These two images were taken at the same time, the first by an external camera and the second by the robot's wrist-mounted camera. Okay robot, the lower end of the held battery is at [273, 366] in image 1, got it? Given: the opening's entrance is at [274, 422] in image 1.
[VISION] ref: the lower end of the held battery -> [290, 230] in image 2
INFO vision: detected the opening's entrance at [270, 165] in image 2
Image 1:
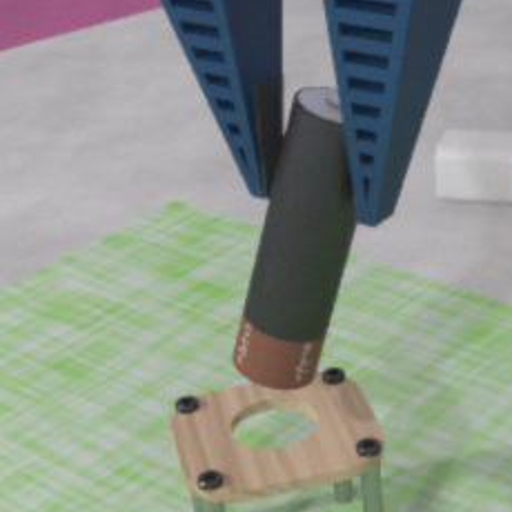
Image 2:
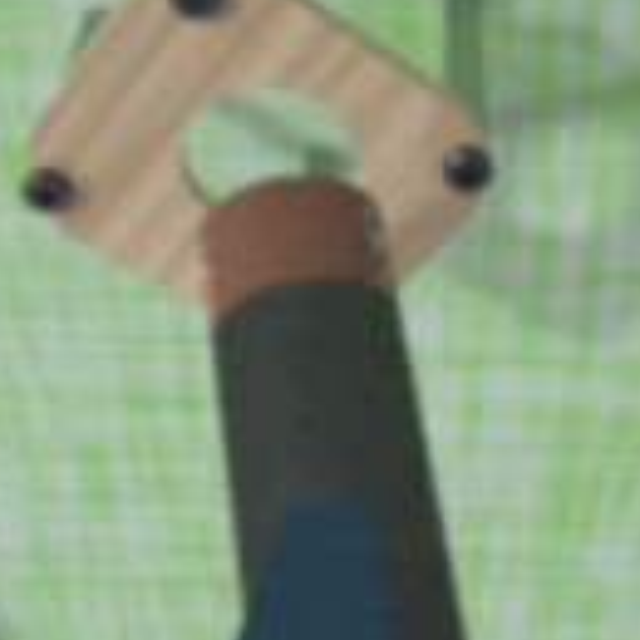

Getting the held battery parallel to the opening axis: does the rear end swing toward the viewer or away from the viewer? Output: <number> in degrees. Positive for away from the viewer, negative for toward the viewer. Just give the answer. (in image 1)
3
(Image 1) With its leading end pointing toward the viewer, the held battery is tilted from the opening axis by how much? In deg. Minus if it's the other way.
-3
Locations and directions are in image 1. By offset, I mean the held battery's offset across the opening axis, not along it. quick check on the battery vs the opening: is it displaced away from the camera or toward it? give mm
away from the camera, 3.4 mm
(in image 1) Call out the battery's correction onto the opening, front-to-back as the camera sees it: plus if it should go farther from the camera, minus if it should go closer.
-3.4 mm
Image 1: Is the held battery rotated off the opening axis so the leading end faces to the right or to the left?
left
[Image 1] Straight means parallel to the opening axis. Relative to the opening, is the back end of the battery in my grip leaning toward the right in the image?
Yes
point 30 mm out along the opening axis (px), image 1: [262, 317]
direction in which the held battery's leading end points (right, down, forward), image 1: [-0.24, 0.83, 0.50]
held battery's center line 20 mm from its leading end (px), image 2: [314, 379]
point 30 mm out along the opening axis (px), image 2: [249, 333]
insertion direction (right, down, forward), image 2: [-0.02, -0.69, 0.72]
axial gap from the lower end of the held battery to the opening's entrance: 14.2 mm
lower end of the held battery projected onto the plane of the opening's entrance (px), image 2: [298, 156]
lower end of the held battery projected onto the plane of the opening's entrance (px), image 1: [279, 414]
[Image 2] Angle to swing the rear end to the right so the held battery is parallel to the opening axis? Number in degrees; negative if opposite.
-12
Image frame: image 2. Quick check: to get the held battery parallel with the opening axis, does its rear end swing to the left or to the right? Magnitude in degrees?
12° left
